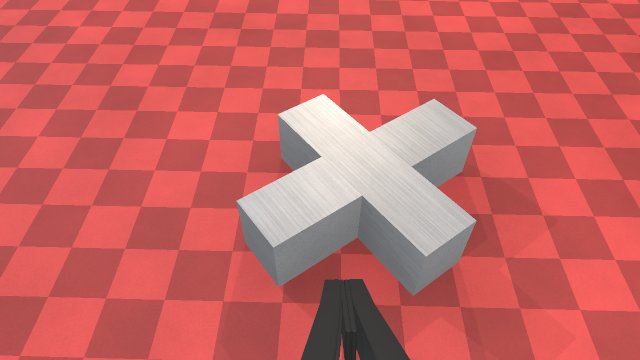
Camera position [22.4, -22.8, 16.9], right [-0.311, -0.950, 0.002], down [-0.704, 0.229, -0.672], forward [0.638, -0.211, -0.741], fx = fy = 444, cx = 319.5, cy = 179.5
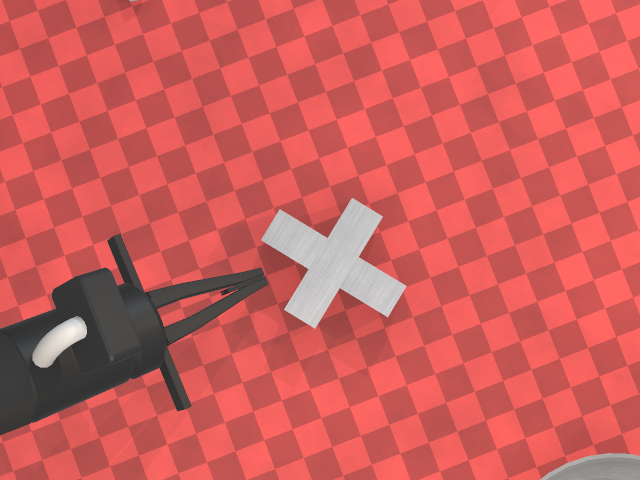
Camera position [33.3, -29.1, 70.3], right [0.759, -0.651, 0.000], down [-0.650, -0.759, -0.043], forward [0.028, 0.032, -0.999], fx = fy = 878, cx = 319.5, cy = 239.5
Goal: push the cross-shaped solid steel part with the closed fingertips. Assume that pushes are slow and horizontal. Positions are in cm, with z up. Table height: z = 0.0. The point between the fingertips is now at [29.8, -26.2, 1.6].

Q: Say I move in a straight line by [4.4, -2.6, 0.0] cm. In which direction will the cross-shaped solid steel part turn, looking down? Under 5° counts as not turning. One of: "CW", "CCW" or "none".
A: none

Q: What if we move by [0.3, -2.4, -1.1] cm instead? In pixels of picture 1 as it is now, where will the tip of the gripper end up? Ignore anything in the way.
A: [395, 283]

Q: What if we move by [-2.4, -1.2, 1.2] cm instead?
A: [403, 328]

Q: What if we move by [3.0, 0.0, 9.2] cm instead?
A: [319, 30]

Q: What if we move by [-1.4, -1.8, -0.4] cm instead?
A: [402, 317]

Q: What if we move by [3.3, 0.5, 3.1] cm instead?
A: [303, 181]

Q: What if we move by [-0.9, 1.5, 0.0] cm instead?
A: [311, 328]

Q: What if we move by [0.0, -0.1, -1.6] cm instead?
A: [344, 312]
